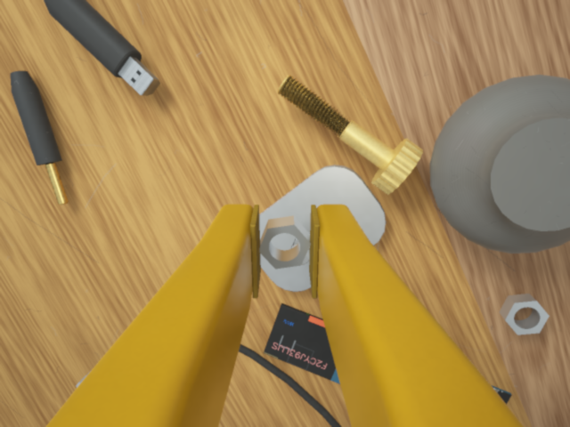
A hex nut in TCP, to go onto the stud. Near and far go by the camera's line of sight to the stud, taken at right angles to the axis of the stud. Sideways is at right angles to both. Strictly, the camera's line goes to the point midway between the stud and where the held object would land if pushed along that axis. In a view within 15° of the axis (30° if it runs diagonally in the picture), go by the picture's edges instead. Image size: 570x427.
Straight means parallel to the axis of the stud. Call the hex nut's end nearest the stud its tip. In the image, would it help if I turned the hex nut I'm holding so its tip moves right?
Yes
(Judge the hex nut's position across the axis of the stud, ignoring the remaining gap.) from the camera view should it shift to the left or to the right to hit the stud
to the right
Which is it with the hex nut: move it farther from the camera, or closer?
Move it farther from the camera, 10.4 mm.
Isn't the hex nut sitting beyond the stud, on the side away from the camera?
No
